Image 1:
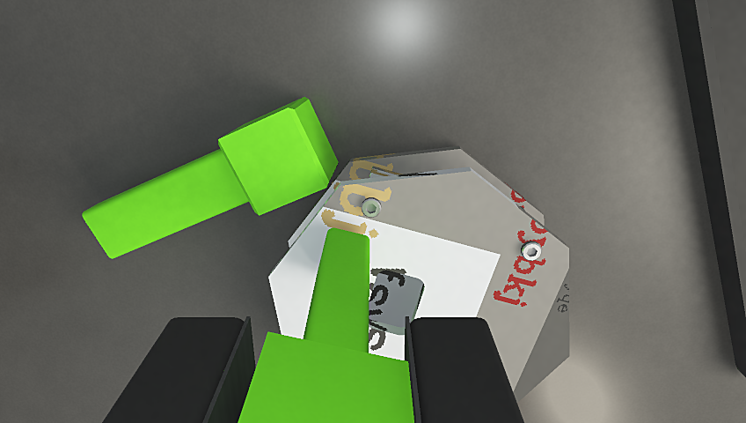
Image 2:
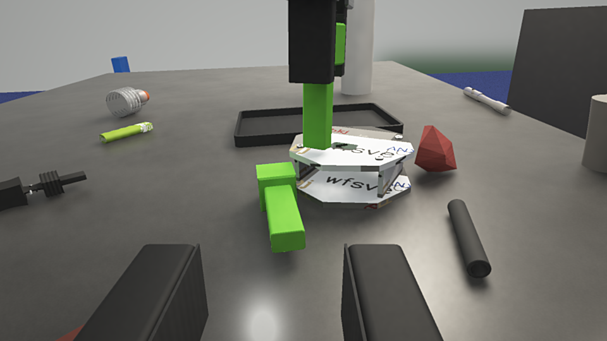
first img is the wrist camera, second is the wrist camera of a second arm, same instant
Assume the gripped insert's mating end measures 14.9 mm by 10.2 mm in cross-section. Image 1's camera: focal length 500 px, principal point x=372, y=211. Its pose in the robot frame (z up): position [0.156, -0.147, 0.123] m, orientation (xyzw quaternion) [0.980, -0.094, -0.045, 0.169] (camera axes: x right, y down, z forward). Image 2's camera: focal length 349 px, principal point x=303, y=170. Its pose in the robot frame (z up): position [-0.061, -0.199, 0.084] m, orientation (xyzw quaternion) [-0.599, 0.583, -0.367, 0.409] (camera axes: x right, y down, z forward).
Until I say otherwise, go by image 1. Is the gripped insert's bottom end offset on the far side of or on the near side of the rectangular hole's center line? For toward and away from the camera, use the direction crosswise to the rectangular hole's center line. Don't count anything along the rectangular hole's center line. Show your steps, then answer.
Image 1: tip at x=342, y=258, rectangular hole at x=393, y=303
Image 2: tip at x=317, y=146, rectangular hole at x=342, y=146
Let g be the gap along the axis, d the offset away from image 1's camera, and s the offset to the right in image 1
s ≈ -13.8 mm
In image 1 it looks -9.9 mm out along the axis: 0.5 g + 0.86 d + 0.09 s = -9.9
In image 2 it looks -0.4 mm out along the axis: 0.94 g - 0.09 d + 0.32 s = -0.4
Solving: g = 3.1 mm, d = -11.9 mm
So: near side

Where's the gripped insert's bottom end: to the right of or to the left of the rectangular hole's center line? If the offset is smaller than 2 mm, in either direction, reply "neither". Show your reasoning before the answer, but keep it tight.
Tip at x=342, y=258, rectangular hole at x=393, y=303
Gap along the axis ≈ 3.2 mm
Pushed straight in, it lands at x=344, y=253
Its miss has a component of 55.8 px left
Scale that way ≈ 4.06 px/mm
Offset = 55.8 / 4.06 = 13.7 mm
So: left

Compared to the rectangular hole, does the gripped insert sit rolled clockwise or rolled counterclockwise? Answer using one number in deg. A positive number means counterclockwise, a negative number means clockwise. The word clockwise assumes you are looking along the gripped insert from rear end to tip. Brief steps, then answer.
Across its tip, its midline runs from x=321, y=253 to x=363, y=263
Matched to the rectangular hole, that would run from x=321, y=253 to x=363, y=263
So it's rolled about 0°
So: 0

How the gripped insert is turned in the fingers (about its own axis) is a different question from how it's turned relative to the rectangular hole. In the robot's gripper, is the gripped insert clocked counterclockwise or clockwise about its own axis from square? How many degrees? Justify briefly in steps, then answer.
Across its tip, its midline runs from x=321, y=253 to x=363, y=263
Square in the fingers, that would run from x=321, y=258 to x=364, y=258
So it's rolled about 14° clockwise
So: 14 degrees clockwise

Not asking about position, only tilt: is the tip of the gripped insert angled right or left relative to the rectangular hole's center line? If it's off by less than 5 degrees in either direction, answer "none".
none

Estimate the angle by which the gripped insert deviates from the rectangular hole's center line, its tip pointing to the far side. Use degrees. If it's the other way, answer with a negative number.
-1

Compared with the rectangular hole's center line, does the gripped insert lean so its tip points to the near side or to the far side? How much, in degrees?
1 degree to the near side
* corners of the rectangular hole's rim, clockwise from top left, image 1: x=379, y=267, x=427, y=280, x=407, y=337, x=361, y=325
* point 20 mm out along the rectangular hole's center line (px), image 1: x=392, y=351
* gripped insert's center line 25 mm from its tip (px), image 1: x=335, y=318
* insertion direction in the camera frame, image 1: [0.06, -0.34, 0.94]
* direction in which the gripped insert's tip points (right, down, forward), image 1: [0.00, -0.37, 0.93]
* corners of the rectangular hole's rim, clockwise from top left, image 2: x=326, y=147, x=334, y=141, x=359, y=144, x=352, y=151
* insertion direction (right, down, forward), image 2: [0.04, 0.92, 0.40]
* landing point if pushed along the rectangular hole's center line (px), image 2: x=317, y=151
